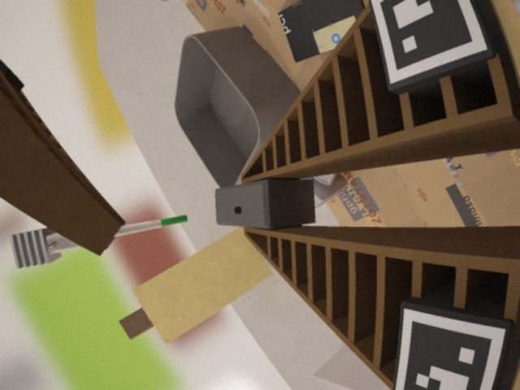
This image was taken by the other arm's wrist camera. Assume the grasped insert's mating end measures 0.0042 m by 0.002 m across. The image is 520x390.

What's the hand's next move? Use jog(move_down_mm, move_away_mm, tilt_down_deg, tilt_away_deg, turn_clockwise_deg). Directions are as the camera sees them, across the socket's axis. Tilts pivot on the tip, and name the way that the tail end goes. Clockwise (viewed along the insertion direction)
jog(-1.4, 1.9, -7, -13, 0)
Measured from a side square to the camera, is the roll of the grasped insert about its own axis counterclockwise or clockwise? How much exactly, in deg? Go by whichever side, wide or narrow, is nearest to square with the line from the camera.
Unclear from this view: probably between 31° clockwise and 2° counterclockwise. A closer look or another angle would help.
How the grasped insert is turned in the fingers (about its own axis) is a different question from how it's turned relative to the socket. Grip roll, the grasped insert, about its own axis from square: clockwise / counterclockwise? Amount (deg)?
Unclear from this view: probably between 29° clockwise and 4° counterclockwise. A closer look or another angle would help.
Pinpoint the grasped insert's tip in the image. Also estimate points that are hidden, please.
(186, 218)
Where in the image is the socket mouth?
(237, 210)
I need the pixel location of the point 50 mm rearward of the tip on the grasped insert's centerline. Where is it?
(28, 248)
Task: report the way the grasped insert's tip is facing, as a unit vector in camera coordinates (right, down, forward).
[0.92, -0.17, 0.36]
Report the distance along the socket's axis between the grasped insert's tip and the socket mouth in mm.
18.4 mm
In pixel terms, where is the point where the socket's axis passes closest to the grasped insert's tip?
(184, 213)
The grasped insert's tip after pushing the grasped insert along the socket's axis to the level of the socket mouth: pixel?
(240, 214)
